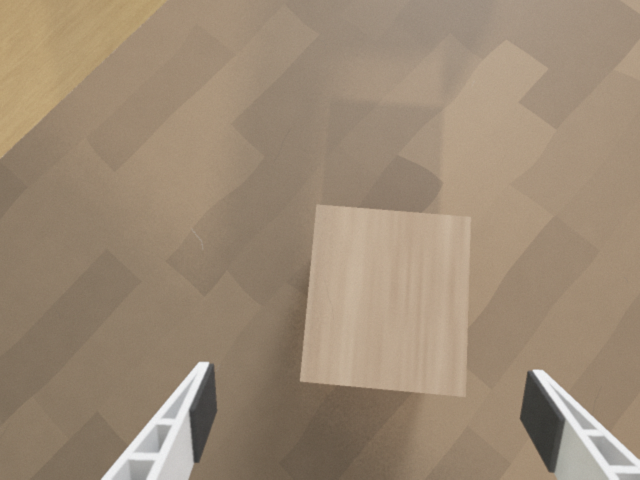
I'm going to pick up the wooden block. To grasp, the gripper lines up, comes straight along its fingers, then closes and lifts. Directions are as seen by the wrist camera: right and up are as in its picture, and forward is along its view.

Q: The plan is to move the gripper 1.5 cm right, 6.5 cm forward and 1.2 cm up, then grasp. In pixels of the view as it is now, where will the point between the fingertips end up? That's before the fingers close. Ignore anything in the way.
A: (389, 307)

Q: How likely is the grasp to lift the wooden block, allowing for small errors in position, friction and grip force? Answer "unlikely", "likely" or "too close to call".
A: unlikely

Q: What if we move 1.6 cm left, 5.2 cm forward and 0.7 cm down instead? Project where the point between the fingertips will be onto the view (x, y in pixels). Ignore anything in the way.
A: (307, 364)

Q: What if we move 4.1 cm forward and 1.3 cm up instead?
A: (356, 313)

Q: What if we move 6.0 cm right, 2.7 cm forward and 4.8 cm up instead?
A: (556, 204)
